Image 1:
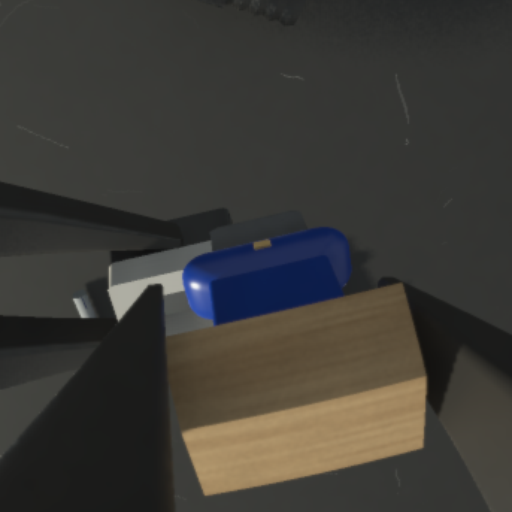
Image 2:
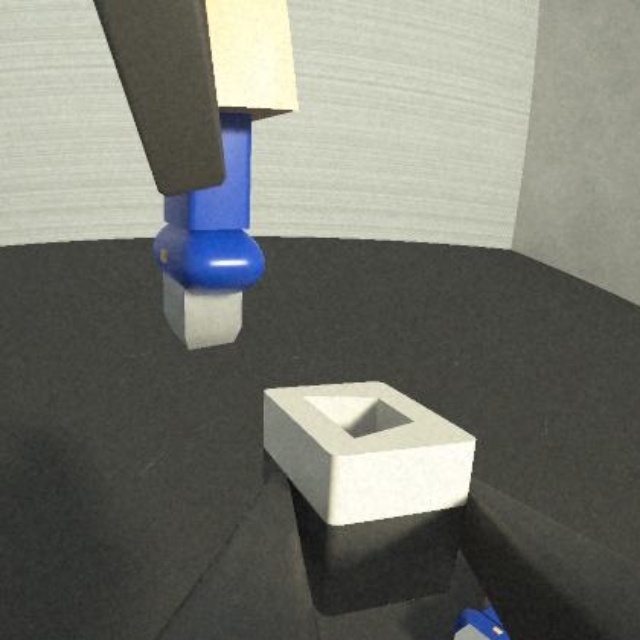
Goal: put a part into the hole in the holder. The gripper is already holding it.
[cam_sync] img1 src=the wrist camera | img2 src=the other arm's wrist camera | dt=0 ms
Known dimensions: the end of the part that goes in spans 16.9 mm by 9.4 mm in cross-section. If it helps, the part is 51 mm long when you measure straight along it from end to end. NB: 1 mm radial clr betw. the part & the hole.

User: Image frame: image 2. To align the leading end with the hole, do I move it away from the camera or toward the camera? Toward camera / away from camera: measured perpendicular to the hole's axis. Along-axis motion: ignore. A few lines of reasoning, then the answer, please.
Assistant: Image 2: leading end at (203, 336), hole at (361, 412)
Image 1: leading end at (257, 236), hole at (186, 312)
Let g be the gap along the axis, d the offset away from image 2's camera, and s the offset to the right in image 2
s ≈ -24.2 mm
In image 2 it looks 10.3 mm out along the axis: 0.95 g + 0.3 d + 0.04 s = 10.3
In image 1 it looks 15.6 mm across the axis (right is positive): 0.97 d - 0.24 s = 15.6
Solving: g = 8.7 mm, d = 10.1 mm
Answer: toward

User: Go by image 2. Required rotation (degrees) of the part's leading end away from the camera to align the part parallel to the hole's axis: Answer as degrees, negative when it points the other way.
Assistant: -3

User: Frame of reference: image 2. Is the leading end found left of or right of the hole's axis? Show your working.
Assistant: Leading end at (203, 336), hole at (361, 412)
Gap along the axis ≈ 8.7 mm
Pushed straight in, it lands at (204, 389)
Its miss has a component of 158.4 px left
Scale that way ≈ 6.55 px/mm
Offset = 158.4 / 6.55 = 24.2 mm
Answer: left
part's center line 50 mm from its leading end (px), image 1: (309, 437)
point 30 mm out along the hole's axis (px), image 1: (201, 408)
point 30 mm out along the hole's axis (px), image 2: (370, 202)
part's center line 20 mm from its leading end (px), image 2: (203, 209)
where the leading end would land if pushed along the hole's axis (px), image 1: (249, 215)
